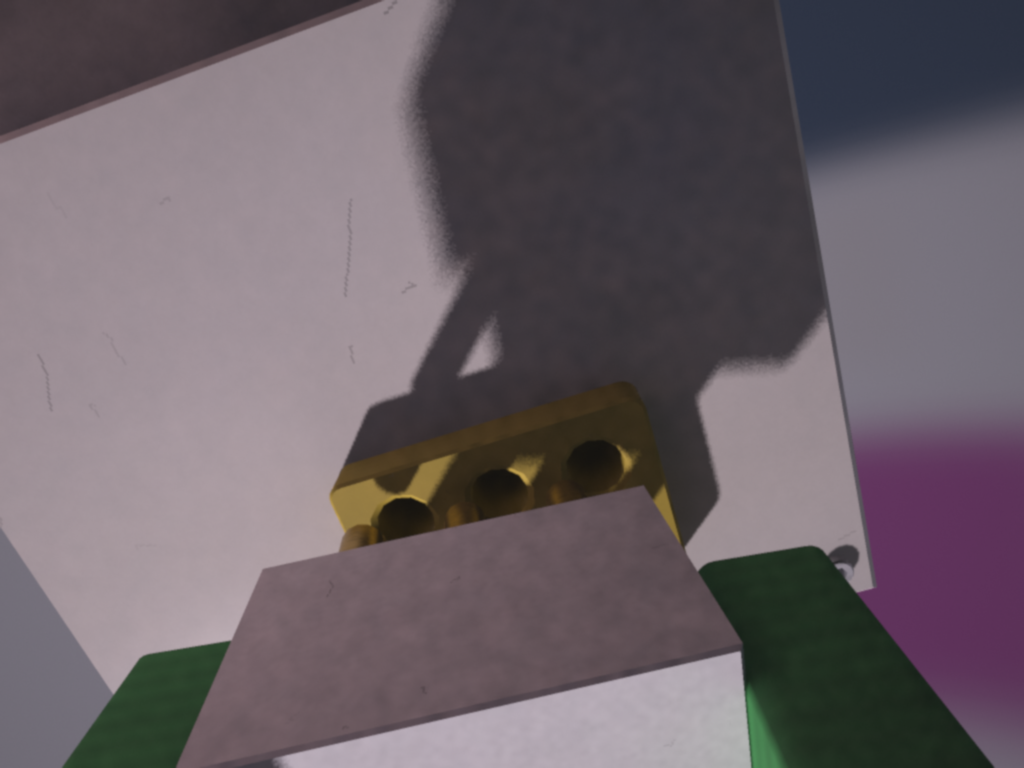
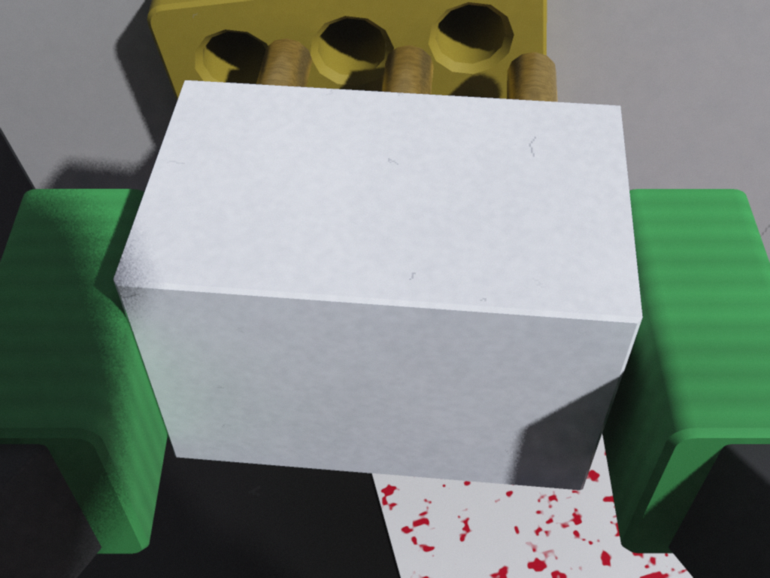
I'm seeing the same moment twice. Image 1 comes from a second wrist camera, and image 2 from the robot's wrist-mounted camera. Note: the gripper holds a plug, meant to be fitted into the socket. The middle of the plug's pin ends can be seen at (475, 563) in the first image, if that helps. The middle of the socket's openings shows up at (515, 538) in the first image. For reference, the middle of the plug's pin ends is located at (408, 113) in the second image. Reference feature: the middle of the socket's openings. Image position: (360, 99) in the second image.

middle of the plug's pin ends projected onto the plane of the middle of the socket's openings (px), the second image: (407, 94)
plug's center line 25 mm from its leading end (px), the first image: (490, 732)
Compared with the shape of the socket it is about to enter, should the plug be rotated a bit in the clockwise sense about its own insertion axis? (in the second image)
No
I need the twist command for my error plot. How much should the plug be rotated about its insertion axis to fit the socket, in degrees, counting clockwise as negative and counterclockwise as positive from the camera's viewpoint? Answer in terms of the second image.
7.4°
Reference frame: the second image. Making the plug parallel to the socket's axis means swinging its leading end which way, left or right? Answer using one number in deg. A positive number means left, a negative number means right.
5.2
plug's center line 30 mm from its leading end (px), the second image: (380, 348)
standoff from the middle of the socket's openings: 3 mm
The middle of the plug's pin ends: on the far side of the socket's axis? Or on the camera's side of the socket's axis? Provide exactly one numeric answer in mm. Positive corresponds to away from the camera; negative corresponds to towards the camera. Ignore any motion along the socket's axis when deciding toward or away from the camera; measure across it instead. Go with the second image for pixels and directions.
-1
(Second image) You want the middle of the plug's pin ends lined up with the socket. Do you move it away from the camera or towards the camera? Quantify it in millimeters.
away, 1 mm
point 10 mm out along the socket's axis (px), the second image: (359, 163)
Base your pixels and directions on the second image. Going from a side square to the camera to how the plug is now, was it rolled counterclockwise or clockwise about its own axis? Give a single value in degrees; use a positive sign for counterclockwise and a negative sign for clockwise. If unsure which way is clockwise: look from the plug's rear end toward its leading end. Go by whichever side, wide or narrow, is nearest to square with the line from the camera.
4.1
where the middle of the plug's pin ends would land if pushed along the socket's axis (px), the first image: (476, 549)
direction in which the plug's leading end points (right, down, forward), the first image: [-0.10, -0.31, 0.94]
